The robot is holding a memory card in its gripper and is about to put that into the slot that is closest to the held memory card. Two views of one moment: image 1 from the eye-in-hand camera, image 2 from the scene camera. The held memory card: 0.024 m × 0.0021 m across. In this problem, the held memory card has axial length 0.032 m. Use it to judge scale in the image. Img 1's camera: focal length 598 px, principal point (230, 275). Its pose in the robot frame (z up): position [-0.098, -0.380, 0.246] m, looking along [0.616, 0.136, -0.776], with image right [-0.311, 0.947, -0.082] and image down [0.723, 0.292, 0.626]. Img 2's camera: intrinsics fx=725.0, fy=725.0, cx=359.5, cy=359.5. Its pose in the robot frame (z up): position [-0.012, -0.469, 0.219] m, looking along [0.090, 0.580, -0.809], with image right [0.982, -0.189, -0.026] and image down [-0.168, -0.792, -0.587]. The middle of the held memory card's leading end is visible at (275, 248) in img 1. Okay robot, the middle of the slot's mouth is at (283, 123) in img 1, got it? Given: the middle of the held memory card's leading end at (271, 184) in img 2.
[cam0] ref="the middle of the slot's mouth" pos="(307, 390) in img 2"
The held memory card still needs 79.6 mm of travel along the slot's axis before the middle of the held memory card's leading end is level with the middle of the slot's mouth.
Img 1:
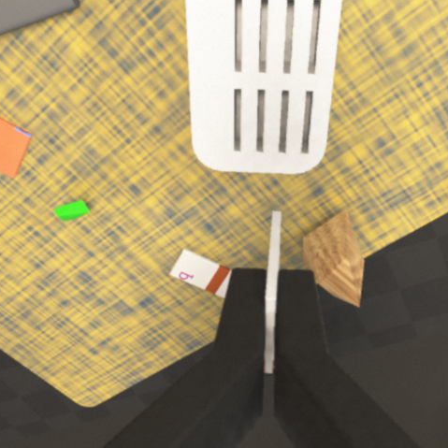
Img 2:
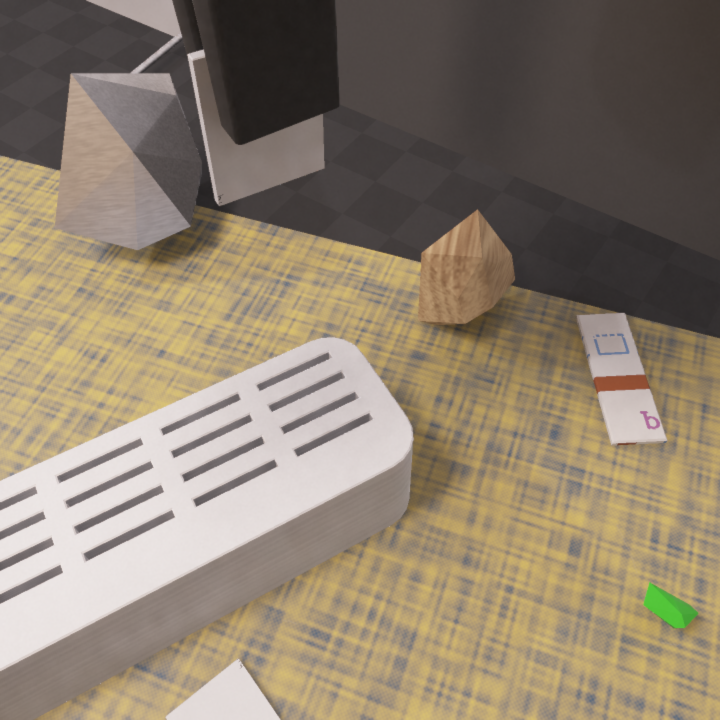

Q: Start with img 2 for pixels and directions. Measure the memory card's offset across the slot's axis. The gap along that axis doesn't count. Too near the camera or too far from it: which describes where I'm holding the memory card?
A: Too near the camera.

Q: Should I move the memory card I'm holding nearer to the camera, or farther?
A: I should move it farther.

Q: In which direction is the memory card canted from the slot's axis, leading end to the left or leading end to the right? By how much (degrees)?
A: Left, 2.4°
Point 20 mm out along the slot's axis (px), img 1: (282, 148)
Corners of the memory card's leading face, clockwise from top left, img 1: (272, 210), (281, 210), (278, 283), (270, 282)
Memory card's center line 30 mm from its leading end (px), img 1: (269, 331)
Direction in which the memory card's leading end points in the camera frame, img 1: [0.10, -0.65, 0.75]
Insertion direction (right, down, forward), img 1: [0.08, -0.63, 0.78]
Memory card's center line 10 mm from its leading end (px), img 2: (266, 144)
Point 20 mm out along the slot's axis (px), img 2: (301, 350)
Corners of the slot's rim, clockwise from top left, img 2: (268, 404), (341, 370), (345, 376), (271, 411)
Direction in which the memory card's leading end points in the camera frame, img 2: [-0.02, 0.59, 0.81]
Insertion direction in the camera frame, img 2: [0.03, 0.59, 0.81]
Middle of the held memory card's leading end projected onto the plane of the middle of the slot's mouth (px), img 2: (304, 395)
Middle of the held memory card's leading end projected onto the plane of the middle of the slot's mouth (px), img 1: (280, 119)

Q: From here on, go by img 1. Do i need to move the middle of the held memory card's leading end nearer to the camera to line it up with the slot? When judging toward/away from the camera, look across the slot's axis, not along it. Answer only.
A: No
